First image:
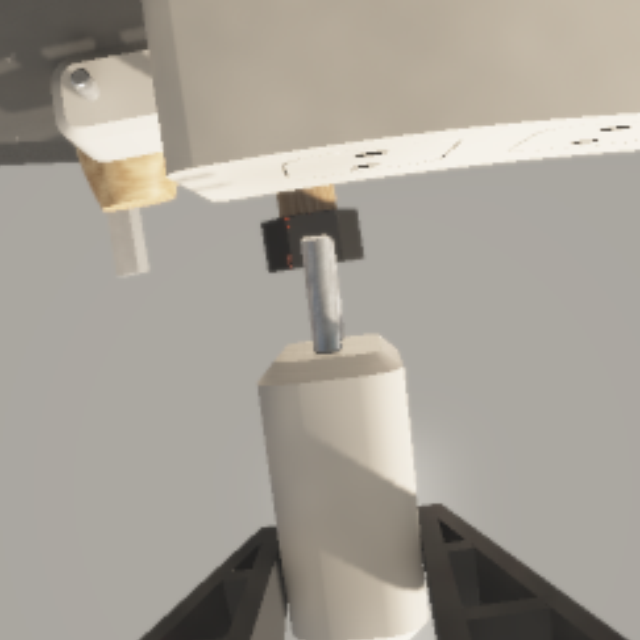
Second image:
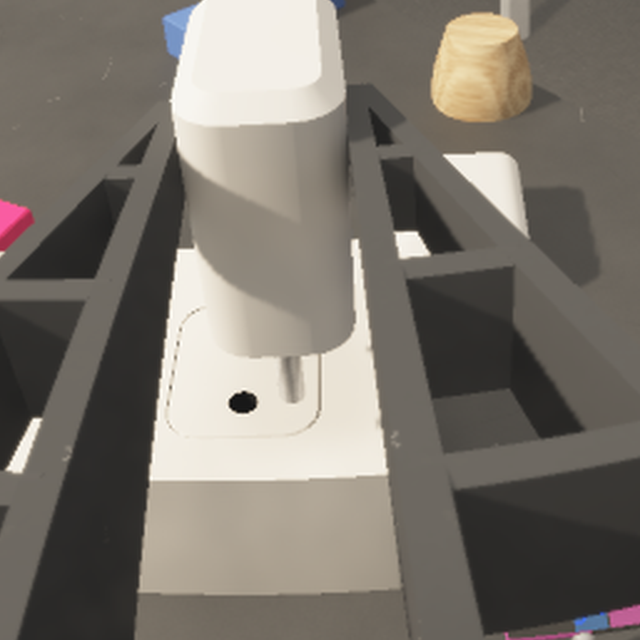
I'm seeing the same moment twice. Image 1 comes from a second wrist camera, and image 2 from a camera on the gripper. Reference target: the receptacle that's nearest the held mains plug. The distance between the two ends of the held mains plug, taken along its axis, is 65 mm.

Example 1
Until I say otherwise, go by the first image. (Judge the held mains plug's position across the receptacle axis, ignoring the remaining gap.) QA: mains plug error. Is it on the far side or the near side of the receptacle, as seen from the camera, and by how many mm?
Near side, 9.6 mm
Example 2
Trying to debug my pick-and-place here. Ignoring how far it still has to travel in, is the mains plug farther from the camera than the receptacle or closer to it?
Closer
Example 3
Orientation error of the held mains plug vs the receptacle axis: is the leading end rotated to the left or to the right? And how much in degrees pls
Right, 2°
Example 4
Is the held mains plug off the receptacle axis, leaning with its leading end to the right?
Yes
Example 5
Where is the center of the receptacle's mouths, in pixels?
(368, 160)
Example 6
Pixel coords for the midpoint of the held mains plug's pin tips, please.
(317, 237)
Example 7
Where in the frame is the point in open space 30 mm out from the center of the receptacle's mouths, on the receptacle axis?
(393, 330)
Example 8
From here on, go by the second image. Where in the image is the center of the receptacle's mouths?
(246, 366)
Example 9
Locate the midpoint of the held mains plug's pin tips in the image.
(291, 356)
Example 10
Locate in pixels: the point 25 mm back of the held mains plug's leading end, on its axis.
(279, 251)
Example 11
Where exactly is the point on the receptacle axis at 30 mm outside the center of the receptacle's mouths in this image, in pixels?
(222, 252)
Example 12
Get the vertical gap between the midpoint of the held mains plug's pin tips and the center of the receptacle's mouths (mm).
12.4 mm
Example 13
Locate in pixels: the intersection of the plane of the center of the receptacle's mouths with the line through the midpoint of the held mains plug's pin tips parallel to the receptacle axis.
(299, 399)
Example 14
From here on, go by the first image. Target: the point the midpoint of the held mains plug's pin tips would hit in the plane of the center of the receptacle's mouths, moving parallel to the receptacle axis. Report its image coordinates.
(306, 163)
